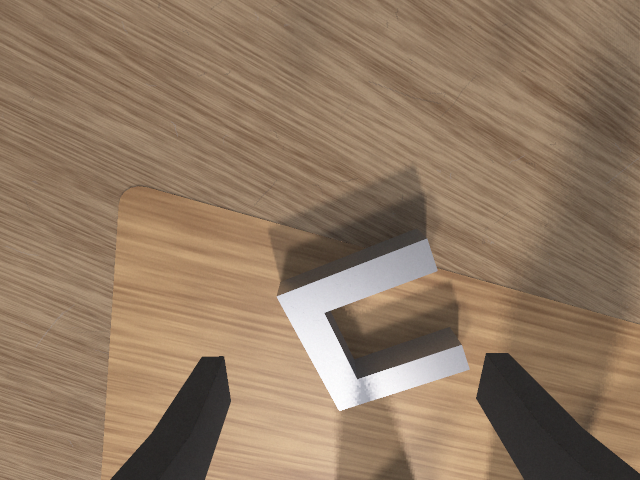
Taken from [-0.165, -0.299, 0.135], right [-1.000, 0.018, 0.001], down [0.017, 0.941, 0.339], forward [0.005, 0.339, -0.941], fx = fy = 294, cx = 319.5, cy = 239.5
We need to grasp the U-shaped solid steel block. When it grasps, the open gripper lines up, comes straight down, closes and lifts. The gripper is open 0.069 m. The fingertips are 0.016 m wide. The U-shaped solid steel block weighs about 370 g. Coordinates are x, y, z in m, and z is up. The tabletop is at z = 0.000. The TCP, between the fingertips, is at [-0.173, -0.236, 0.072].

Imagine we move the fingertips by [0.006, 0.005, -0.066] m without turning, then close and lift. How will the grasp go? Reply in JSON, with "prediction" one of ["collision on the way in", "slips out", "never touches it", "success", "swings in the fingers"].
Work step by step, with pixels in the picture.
Open fingertips: [255, 281] and [396, 280]
Their height above the table: 0.006 m
Way in: a finger hits the U-shaped solid steel block at [414, 279].
Answer: {"prediction": "collision on the way in"}

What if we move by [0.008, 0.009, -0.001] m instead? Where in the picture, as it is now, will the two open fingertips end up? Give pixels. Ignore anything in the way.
[205, 402] and [446, 399]

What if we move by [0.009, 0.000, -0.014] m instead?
[212, 346] and [430, 343]
